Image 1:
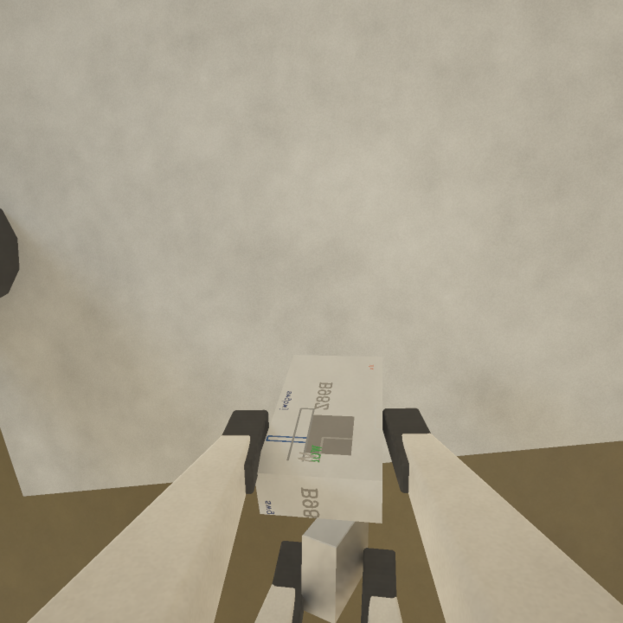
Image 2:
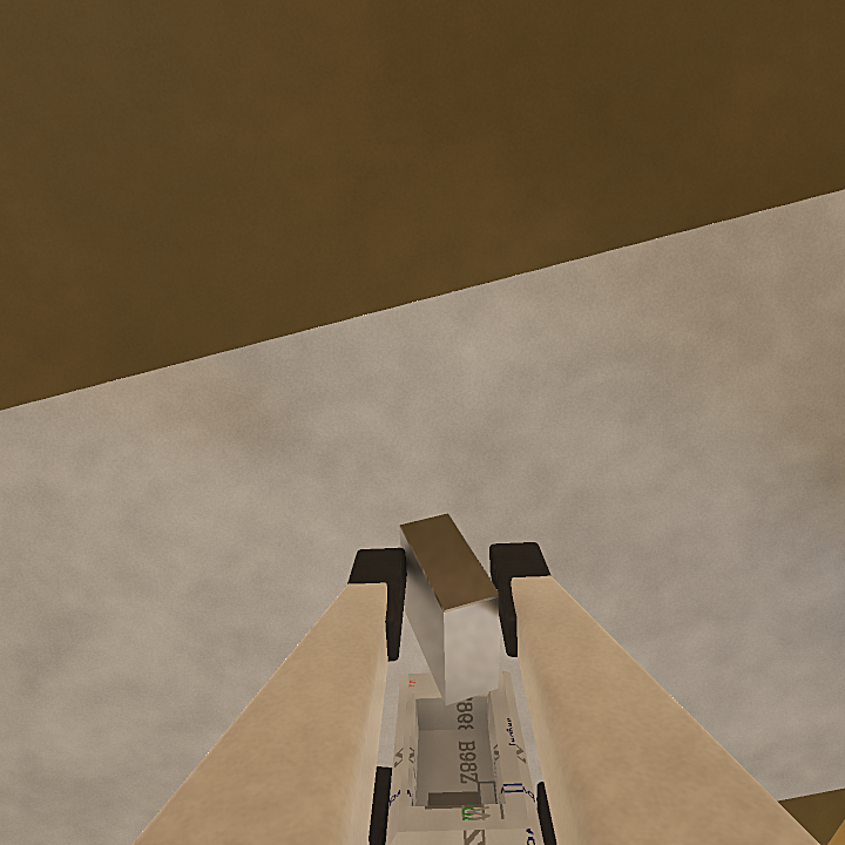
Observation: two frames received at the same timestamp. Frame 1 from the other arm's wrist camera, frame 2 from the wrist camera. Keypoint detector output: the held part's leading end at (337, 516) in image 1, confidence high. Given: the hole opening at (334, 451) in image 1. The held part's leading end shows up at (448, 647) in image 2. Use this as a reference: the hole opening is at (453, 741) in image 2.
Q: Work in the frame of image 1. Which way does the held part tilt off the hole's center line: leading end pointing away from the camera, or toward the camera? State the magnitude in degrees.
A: 16° away

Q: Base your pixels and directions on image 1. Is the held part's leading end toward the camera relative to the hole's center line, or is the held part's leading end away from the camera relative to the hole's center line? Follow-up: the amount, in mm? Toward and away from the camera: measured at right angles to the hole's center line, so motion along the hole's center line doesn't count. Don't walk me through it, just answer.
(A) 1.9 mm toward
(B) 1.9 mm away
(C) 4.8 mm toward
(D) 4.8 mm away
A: A

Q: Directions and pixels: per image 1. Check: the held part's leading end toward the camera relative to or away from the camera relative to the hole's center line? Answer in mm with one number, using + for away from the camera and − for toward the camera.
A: -1.9

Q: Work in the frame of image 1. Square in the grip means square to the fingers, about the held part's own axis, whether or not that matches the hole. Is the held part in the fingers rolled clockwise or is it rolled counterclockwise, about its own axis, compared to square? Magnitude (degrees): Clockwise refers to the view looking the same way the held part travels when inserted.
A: 19° counterclockwise

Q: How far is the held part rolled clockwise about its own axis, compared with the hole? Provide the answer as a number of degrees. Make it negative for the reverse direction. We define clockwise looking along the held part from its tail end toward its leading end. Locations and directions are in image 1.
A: -20

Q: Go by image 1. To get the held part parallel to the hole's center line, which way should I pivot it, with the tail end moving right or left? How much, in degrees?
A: 4° right
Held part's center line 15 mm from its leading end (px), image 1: (336, 559)
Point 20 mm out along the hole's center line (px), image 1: (337, 500)
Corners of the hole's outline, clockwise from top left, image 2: (416, 695), (487, 693), (500, 800), (411, 802)
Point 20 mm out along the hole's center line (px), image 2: (449, 663)
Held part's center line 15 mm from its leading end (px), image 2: (447, 596)
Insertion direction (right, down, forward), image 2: [0.05, 0.98, 0.21]
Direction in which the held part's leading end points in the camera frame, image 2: [0.03, 0.88, 0.48]
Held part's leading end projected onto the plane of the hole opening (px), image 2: (453, 747)
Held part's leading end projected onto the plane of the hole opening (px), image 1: (334, 456)

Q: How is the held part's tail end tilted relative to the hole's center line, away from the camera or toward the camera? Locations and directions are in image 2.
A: Toward
